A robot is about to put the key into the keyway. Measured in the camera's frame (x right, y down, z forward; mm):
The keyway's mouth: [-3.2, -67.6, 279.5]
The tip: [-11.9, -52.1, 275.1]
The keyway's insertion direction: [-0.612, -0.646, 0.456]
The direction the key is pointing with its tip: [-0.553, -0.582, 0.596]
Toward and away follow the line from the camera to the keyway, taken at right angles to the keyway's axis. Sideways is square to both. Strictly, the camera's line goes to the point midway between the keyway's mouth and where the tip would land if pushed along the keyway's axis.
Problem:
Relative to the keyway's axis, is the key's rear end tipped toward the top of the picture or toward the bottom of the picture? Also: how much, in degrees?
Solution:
1.6 degrees up

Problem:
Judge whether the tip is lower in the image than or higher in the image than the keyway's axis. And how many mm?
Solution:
16.5 mm lower

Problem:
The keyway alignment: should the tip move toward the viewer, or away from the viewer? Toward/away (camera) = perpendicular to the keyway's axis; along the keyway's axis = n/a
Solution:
away

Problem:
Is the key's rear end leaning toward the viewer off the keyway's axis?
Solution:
yes
